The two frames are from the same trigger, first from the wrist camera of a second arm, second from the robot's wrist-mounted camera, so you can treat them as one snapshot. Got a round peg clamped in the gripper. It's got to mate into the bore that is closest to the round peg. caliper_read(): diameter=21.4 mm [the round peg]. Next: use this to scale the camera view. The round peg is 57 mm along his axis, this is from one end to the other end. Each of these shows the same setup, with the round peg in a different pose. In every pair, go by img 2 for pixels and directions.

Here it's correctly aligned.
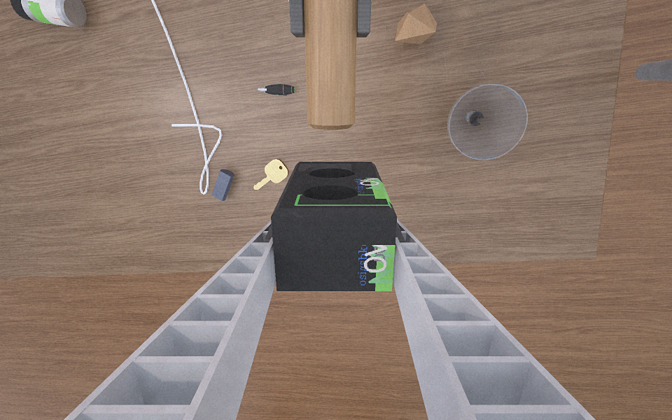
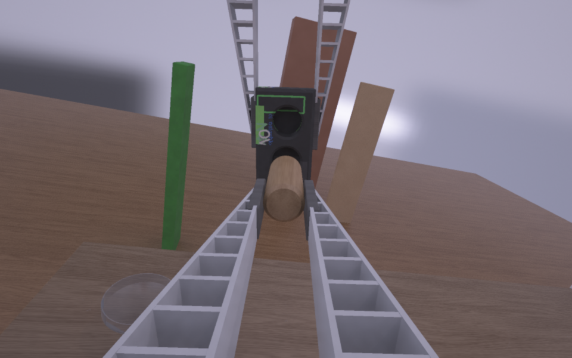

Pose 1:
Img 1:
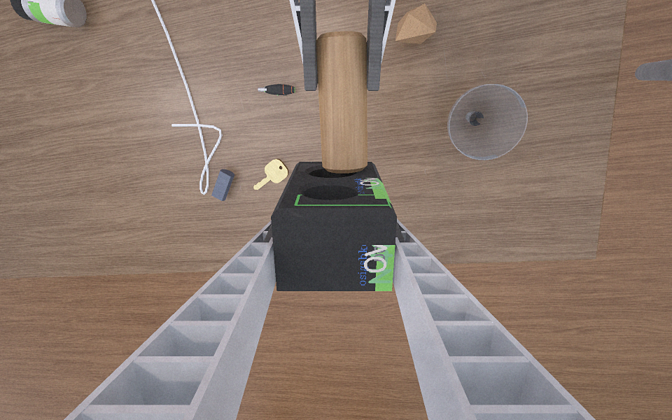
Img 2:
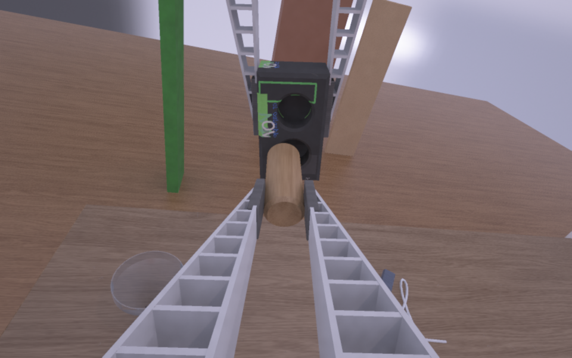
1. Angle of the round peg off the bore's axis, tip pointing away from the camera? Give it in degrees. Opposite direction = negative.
-2
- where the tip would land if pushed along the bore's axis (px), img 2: [283, 155]

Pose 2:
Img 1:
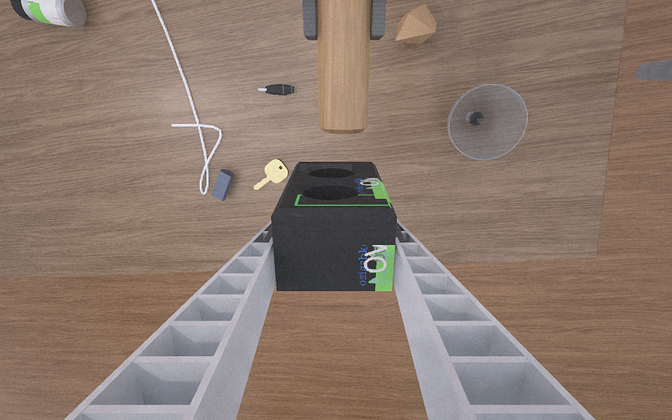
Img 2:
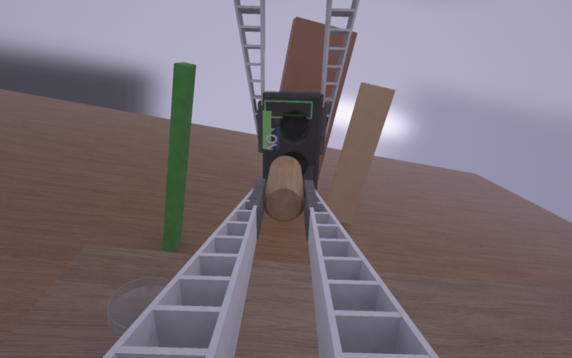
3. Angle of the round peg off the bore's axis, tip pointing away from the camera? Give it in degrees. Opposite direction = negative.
0
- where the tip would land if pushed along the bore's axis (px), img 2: [285, 162]

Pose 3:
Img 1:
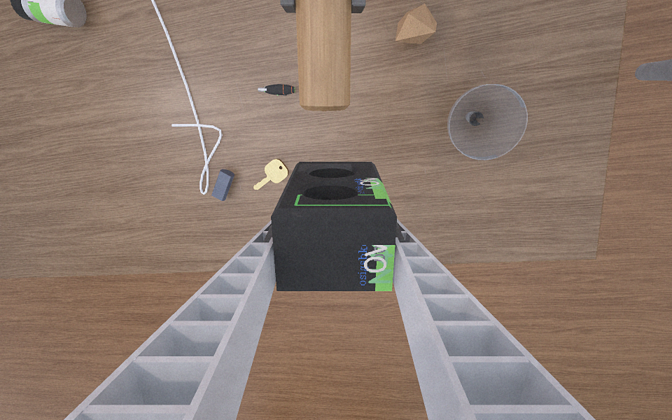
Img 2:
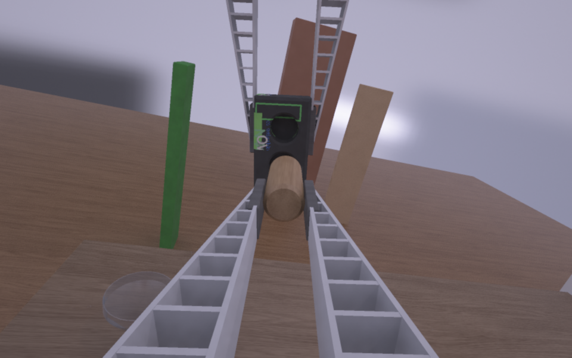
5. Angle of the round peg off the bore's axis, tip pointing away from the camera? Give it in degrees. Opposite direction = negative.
0
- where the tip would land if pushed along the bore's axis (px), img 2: [286, 159]

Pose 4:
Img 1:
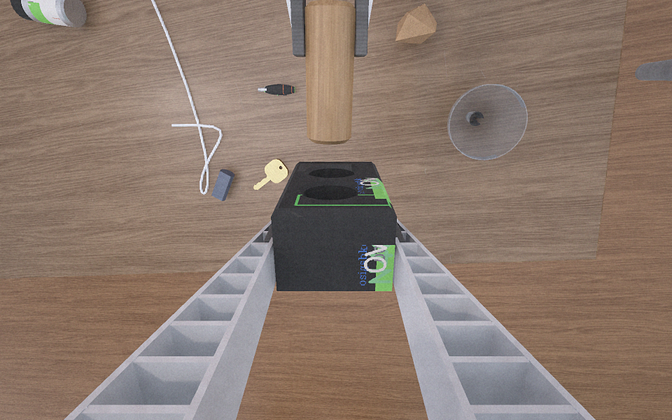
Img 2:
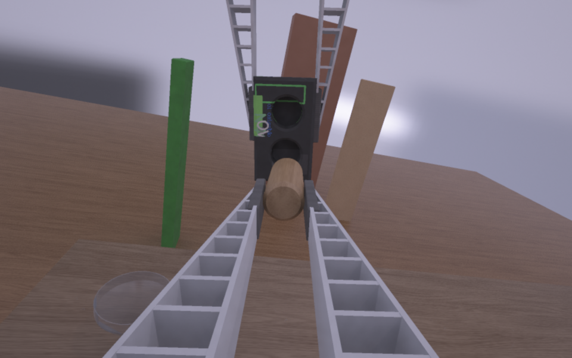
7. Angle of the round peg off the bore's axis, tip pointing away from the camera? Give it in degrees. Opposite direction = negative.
3
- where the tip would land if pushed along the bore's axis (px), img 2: [287, 167]
